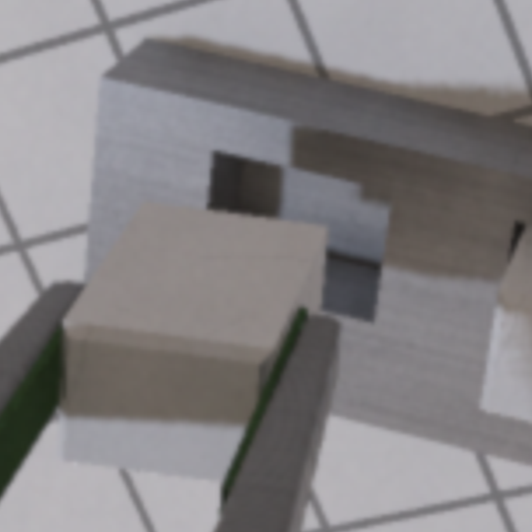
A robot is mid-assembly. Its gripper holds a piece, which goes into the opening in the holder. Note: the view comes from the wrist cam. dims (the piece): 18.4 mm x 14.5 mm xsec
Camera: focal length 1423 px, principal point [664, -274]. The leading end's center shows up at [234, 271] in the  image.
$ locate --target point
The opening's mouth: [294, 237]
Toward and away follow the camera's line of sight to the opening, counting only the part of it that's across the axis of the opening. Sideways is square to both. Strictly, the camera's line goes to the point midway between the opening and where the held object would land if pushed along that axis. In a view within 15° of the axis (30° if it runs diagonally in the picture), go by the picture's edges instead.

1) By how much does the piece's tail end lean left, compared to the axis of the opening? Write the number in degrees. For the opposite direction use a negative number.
-6
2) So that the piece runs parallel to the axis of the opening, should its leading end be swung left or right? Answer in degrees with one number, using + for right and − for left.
6
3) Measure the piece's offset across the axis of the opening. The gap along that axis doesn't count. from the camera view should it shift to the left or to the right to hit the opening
to the right
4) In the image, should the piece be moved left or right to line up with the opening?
Right
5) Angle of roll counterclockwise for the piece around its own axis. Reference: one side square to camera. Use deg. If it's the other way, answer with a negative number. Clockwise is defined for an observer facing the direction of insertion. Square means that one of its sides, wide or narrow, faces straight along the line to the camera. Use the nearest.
20
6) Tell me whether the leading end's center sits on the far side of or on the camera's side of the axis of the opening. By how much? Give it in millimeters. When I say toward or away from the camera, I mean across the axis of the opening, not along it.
camera's side, 3 mm
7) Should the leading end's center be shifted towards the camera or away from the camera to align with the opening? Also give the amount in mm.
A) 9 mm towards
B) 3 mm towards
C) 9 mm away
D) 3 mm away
D
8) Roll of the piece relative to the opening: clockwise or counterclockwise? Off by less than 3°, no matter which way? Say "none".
none
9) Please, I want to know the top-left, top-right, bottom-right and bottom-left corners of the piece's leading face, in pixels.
[155, 205], [320, 227], [311, 336], [149, 314]
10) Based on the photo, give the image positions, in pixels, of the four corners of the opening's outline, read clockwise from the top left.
[212, 149], [392, 191], [374, 323], [199, 280]
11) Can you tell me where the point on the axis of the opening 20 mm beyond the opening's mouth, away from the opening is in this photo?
[212, 352]
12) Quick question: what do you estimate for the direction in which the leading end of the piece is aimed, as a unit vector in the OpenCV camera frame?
[0.03, -0.24, 0.97]
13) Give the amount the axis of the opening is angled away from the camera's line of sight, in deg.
39°
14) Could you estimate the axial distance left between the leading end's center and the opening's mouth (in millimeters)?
14 mm
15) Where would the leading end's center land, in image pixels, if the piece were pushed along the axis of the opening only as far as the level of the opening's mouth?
[288, 199]
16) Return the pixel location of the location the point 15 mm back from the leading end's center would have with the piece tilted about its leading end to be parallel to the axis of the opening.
[161, 368]
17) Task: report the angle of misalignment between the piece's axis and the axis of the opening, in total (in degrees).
7°
